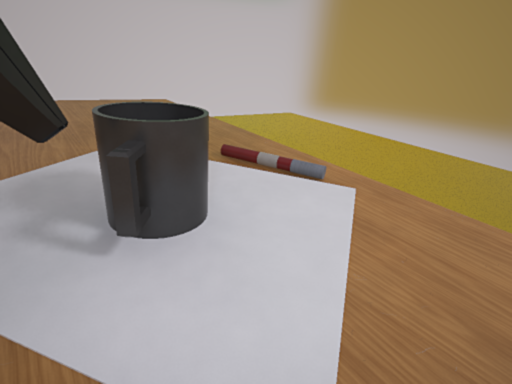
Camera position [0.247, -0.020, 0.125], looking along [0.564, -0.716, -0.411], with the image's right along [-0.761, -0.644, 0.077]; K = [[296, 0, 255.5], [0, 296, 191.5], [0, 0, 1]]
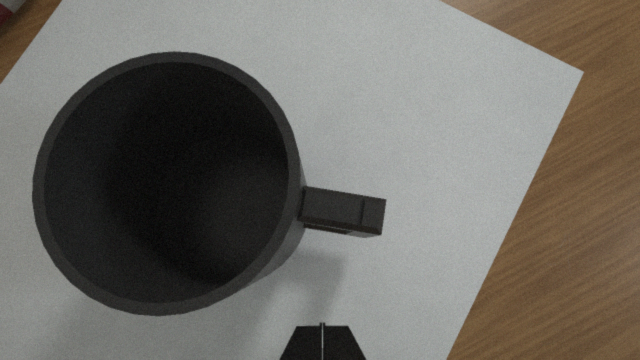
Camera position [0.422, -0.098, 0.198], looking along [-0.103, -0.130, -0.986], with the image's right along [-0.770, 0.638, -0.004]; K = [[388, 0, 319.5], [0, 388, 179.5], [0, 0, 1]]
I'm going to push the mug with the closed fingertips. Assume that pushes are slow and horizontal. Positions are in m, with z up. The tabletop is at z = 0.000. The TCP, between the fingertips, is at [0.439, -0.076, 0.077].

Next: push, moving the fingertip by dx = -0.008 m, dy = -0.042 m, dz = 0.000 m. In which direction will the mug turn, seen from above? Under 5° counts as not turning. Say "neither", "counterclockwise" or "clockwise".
counterclockwise
